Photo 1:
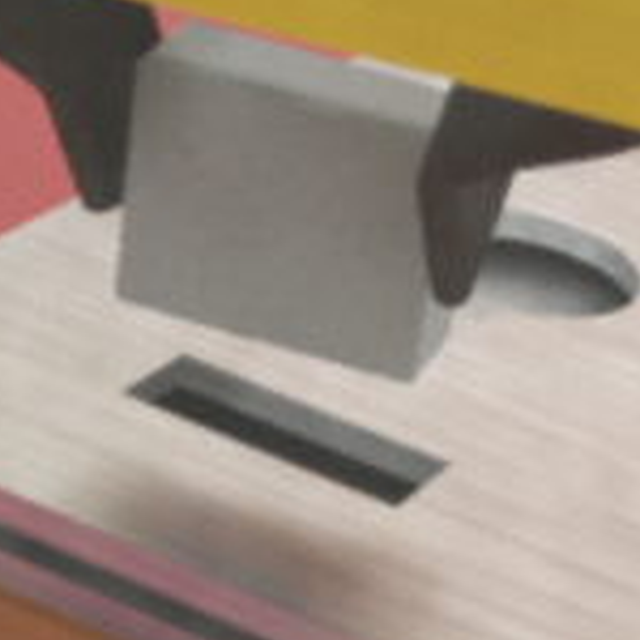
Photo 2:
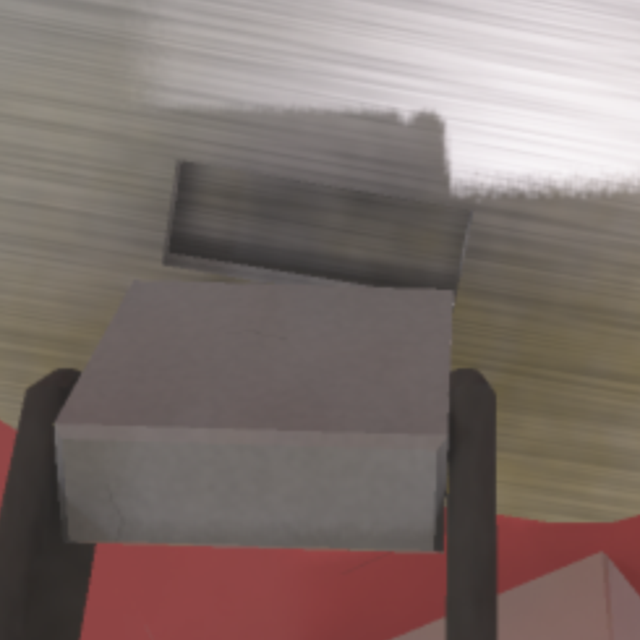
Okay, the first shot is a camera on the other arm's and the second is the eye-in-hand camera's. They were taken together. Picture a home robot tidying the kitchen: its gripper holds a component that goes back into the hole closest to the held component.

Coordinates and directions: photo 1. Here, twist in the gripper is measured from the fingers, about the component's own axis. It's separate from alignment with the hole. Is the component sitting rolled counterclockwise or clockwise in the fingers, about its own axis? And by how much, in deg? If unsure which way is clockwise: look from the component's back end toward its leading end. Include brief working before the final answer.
Across its leading end, its midline runs from [144, 283] to [422, 363]
Square in the fingers, that would run from [142, 285] to [424, 361]
So it's rolled about 2° clockwise
So: clockwise, 2 degrees

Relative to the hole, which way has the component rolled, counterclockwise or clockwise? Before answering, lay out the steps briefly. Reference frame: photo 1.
Across its leading end, its midline runs from [144, 283] to [422, 363]
Matched to the hole, that would run from [155, 274] to [413, 373]
So it's rolled about 9° counterclockwise
So: counterclockwise

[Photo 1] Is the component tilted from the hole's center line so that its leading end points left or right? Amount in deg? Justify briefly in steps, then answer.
Leading end at [282, 323]
20 mm back along its center line: [313, 83]
If it were straight, that would be at [325, 80]
The difference has a component of 11.6 px left
At about 13.89 px/mm, that's 11.6 / 13.89 = 0.8 mm
Its back end leans asin(0.8 / 20) = 2° that way, so its leading end points right
So: right, 2 degrees

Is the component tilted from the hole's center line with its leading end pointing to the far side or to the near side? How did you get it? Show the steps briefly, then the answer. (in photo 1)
If it were straight, the component would be seen about 64° from end-on
It's seen about 61° from end-on
Its back end leans 64 - 61 = 3° to the near side, so its leading end points to the far side
So: far side

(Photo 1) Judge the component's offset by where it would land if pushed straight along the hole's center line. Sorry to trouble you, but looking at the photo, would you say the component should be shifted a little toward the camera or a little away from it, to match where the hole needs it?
away

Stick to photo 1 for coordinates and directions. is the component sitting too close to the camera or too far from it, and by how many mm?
too close to the camera, 3.2 mm

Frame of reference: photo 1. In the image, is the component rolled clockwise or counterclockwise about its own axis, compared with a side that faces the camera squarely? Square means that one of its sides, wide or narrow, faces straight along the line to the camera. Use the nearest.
clockwise
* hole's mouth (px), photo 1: [286, 428]
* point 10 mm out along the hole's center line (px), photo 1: [306, 315]
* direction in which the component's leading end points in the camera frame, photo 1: [-0.17, 0.87, 0.46]
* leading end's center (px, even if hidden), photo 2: [295, 331]
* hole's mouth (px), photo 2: [317, 237]
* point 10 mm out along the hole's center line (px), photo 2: [305, 285]
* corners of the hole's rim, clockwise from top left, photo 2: [176, 159], [473, 210], [452, 313], [161, 265]
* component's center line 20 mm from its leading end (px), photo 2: [252, 489]
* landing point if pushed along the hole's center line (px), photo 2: [308, 277]
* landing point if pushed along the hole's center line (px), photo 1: [260, 444]

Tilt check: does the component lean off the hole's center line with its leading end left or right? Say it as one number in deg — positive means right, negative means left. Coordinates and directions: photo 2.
+1
